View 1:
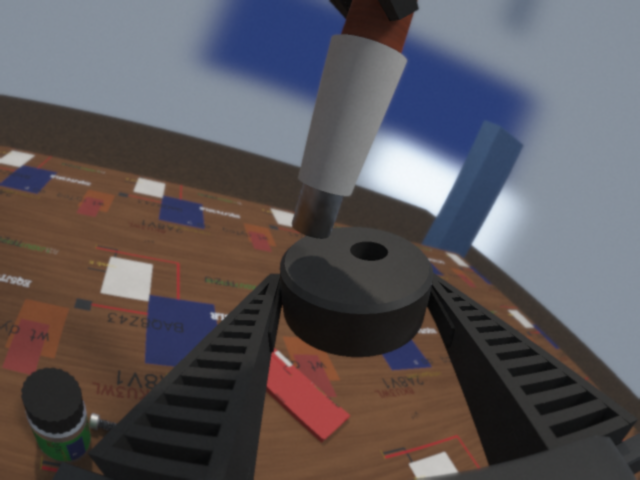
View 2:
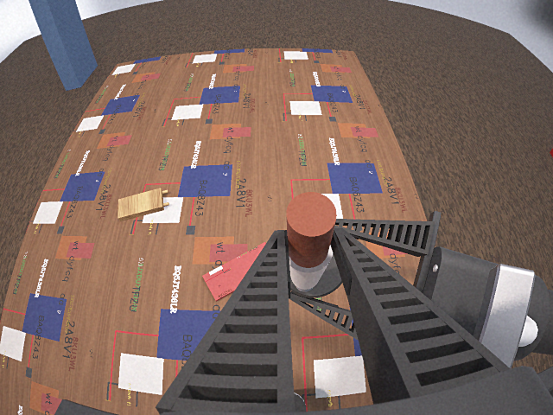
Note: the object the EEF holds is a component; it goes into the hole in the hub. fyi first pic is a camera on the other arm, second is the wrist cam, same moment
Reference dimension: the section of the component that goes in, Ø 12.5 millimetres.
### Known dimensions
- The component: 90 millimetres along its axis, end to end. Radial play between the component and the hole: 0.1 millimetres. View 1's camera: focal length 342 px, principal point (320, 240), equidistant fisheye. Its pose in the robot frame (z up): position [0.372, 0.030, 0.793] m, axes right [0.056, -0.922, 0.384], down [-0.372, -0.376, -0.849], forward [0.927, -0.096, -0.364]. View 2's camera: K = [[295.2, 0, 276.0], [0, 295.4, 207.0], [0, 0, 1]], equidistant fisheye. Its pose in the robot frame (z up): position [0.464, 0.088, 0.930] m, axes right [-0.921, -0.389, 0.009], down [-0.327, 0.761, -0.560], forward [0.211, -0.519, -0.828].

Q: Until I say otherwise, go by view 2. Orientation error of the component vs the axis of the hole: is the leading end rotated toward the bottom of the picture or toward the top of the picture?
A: Down
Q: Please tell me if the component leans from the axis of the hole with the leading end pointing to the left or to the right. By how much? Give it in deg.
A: 2° right
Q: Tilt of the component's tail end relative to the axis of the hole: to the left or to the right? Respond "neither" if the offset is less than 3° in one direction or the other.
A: neither
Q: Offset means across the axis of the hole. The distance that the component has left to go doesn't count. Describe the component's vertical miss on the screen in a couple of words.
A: Too far down
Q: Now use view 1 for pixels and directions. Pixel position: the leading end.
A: (310, 230)
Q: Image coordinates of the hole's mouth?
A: (369, 250)
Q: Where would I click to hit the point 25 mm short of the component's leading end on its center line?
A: (335, 152)
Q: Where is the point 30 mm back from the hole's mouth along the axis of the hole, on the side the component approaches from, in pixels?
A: (375, 162)
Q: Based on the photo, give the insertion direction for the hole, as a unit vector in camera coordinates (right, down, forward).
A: [0.00, 0.88, 0.48]
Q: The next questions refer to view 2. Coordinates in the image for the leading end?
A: (304, 282)
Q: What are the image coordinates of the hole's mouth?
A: (308, 252)
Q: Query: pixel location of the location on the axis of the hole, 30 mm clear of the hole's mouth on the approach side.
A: (312, 250)
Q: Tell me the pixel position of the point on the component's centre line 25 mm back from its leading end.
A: (305, 270)
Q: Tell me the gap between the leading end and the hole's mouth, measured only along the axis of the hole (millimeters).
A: 9
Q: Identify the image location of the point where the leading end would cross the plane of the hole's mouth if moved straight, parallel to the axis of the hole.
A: (303, 281)
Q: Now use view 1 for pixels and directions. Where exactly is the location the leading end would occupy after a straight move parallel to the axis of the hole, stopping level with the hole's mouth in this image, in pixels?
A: (310, 255)
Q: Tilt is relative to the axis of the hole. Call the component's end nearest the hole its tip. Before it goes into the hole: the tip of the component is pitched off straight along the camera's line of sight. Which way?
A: Toward the lens
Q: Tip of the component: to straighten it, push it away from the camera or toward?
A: Away
